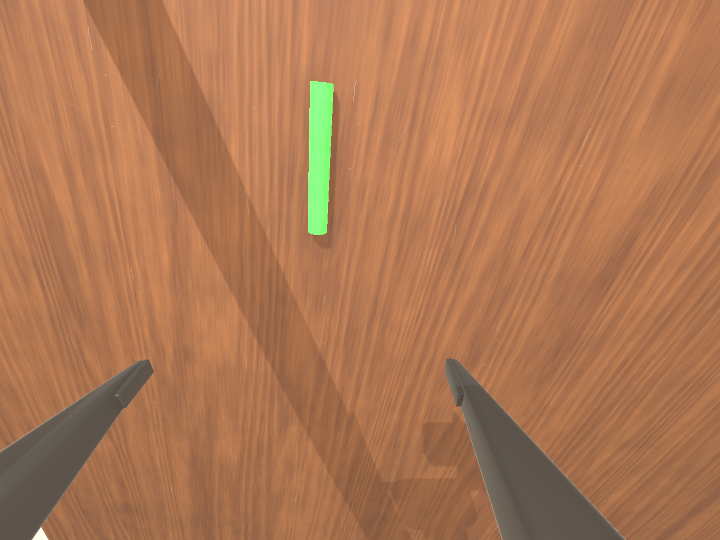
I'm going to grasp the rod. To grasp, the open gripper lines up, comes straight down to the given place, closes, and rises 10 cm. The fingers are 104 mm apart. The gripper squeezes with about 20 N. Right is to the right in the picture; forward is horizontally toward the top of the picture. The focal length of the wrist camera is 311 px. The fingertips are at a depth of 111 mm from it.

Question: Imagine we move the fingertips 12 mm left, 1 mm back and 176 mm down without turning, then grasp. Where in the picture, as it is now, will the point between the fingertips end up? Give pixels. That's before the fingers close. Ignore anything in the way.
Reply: [320, 216]

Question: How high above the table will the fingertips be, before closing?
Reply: 3 mm

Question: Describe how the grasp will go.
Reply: It's held firmly, and lifts cleanly.
